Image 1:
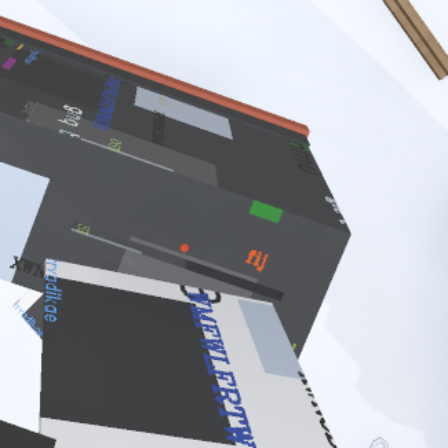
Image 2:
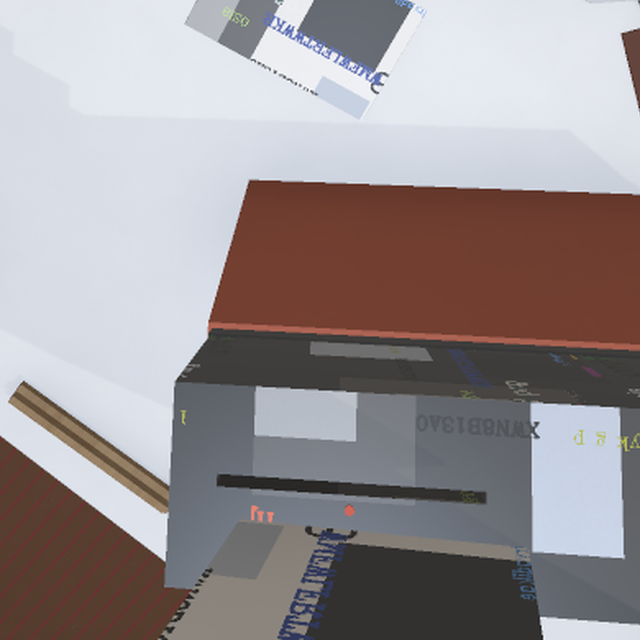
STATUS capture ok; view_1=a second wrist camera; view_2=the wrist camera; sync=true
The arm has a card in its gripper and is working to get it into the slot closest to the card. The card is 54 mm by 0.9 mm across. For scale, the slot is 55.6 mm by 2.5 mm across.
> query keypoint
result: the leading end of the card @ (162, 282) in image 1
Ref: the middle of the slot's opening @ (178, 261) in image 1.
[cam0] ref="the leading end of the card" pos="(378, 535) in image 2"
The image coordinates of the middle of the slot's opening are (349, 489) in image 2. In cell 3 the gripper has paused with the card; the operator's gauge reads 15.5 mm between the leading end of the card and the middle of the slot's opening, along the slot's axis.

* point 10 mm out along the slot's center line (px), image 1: (179, 285)
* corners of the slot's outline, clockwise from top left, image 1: (74, 221), (284, 292), (280, 301), (70, 230)
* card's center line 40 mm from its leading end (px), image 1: (195, 428)
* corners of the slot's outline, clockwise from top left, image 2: (217, 473), (486, 491), (486, 504), (216, 486)
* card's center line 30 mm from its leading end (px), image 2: (358, 613)
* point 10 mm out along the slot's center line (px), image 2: (351, 507)
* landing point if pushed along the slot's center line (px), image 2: (373, 504)
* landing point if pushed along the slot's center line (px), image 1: (163, 246)
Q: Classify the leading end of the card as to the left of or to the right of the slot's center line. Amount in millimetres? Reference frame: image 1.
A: left, 4 mm
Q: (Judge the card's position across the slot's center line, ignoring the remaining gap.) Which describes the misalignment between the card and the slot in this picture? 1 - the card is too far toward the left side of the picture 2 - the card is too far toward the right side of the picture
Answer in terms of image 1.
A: 1
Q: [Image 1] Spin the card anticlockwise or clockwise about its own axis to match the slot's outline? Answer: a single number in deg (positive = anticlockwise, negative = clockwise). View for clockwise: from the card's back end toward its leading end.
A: -2
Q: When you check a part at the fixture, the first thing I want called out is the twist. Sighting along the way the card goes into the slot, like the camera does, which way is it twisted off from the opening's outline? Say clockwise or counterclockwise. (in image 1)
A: counterclockwise
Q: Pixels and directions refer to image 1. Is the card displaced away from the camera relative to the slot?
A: No
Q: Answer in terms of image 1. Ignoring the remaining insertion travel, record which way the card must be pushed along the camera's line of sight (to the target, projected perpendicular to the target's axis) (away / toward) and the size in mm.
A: Away, 4 mm
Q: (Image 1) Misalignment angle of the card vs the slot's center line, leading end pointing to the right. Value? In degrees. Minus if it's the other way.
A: -9
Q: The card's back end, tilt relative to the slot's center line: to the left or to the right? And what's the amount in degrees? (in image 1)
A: right, 9°
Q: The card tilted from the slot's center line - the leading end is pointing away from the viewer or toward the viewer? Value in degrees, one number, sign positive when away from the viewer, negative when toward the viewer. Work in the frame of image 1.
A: -3
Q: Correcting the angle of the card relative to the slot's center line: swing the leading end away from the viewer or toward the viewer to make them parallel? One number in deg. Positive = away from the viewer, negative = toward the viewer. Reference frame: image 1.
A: +3
